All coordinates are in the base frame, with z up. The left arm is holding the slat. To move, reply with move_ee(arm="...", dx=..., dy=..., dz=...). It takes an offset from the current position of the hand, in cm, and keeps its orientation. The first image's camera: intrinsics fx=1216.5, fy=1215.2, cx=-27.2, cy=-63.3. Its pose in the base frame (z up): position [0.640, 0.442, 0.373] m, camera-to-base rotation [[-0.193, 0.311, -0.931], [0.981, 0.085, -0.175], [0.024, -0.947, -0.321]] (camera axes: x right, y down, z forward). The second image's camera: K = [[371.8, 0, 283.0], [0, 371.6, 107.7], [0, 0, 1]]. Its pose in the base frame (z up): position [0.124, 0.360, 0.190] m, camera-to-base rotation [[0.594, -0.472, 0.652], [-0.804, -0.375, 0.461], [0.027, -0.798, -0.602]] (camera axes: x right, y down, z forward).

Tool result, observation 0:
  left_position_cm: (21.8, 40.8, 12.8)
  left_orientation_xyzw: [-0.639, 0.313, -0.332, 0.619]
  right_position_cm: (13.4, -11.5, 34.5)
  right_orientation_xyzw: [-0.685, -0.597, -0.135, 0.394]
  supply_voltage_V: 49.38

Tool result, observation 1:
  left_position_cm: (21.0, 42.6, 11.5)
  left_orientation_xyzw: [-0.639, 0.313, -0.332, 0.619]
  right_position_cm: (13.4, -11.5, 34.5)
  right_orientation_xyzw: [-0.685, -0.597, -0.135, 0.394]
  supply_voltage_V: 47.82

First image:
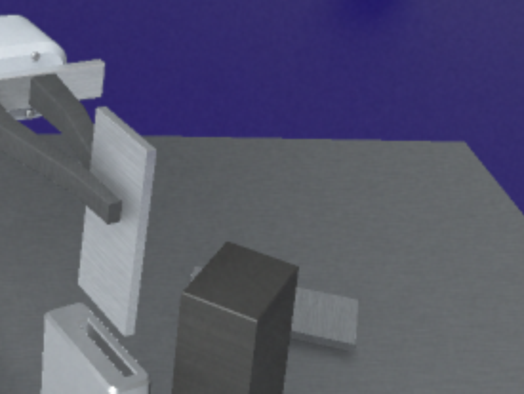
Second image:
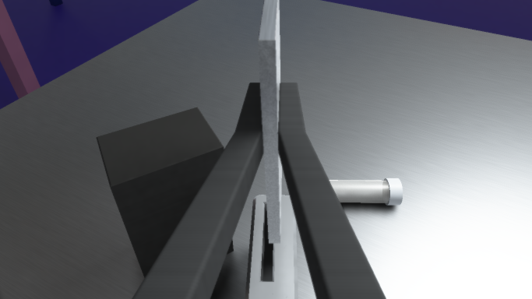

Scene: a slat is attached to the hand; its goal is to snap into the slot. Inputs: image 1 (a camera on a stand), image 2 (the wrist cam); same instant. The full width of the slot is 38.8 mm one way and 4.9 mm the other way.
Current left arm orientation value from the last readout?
[-0.639, 0.313, -0.332, 0.619]

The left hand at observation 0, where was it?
(21.8, 40.8, 12.8)

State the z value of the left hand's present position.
11.5 cm

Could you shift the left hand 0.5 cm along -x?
move_ee(arm="left", dx=-0.5, dy=0.0, dz=0.0)
